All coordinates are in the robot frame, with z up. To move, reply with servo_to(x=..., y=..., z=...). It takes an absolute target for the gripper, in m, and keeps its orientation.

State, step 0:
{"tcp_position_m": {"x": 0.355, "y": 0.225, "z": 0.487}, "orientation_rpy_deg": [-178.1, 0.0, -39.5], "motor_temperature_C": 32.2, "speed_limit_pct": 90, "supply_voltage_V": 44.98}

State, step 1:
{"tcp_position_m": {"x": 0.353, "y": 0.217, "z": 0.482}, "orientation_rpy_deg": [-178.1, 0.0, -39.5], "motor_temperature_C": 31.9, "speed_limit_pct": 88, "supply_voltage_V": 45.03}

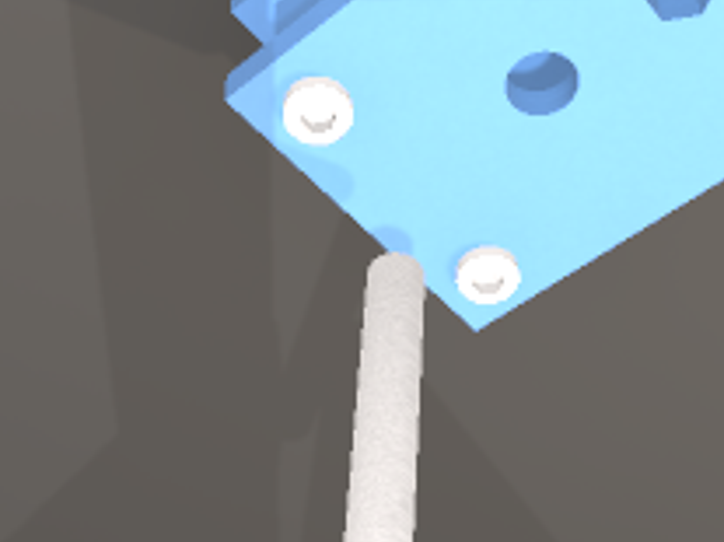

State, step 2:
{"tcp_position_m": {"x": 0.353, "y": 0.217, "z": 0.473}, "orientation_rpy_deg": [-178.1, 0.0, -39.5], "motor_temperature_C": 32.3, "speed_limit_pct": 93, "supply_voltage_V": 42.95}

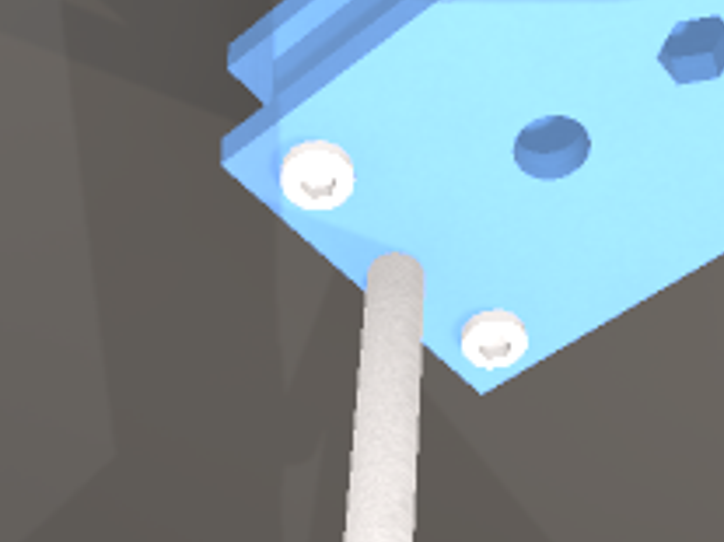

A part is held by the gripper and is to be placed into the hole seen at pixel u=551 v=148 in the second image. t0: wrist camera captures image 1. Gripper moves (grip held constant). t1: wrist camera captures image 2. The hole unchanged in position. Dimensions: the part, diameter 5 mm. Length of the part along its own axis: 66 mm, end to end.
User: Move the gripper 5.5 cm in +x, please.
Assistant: servo_to(x=0.408, y=0.217, z=0.473)
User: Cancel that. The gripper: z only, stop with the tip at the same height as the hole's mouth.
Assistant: servo_to(x=0.353, y=0.217, z=0.473)
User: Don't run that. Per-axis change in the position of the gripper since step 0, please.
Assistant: {"x": -0.002, "y": -0.008, "z": -0.014}
